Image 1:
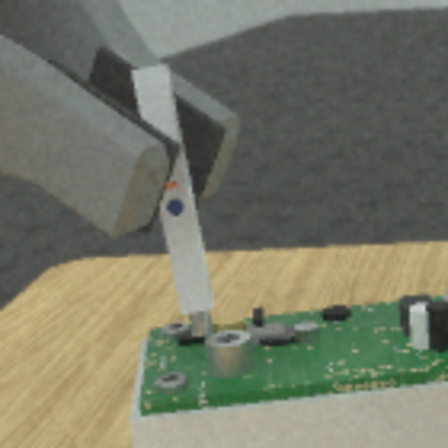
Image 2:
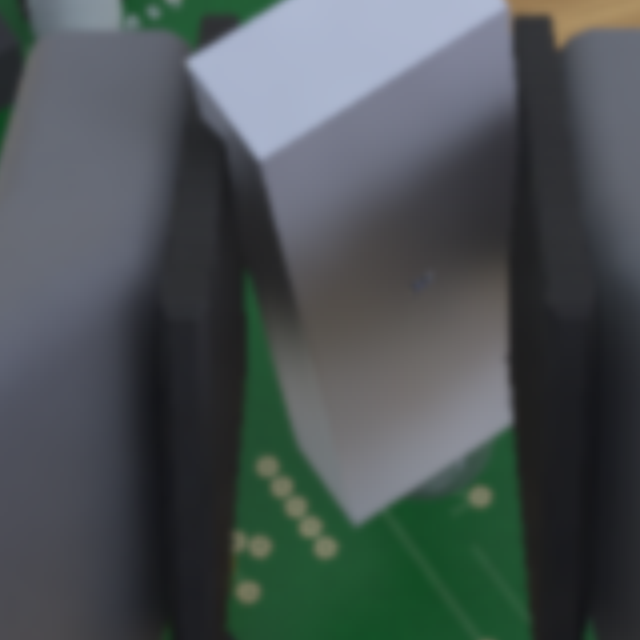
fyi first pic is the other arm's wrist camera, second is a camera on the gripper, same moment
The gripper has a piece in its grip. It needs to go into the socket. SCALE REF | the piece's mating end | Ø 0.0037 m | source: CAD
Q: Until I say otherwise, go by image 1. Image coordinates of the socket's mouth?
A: [227, 338]
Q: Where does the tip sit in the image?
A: [203, 333]
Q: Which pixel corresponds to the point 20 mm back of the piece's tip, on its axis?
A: [180, 218]
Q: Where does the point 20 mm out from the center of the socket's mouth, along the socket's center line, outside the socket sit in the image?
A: [212, 224]
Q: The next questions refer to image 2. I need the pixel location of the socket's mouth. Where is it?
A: [422, 380]
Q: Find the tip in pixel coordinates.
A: [426, 458]
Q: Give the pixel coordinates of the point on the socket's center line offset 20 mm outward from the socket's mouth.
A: [433, 160]
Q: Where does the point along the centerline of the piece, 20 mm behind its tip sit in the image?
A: [396, 299]
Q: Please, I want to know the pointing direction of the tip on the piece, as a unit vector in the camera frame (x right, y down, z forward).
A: [0.09, 0.46, 0.88]
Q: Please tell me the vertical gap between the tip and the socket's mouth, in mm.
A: 0.5 mm
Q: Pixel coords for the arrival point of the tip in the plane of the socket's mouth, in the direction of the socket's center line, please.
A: [426, 463]
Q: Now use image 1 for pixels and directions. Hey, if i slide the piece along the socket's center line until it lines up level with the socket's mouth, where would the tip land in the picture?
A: [203, 336]
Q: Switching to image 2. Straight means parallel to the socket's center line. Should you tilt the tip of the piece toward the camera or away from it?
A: toward
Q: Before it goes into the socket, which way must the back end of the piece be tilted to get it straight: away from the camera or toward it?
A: The back end must be tilted 8.5° away from the camera.
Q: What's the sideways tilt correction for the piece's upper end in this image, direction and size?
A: Right, 5.0°
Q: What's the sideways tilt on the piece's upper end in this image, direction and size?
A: Left, 5.0°
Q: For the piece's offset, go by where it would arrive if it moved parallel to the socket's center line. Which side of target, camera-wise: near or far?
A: Near.
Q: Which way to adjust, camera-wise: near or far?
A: Far.
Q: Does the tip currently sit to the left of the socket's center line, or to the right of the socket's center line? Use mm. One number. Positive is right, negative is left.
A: 0.4
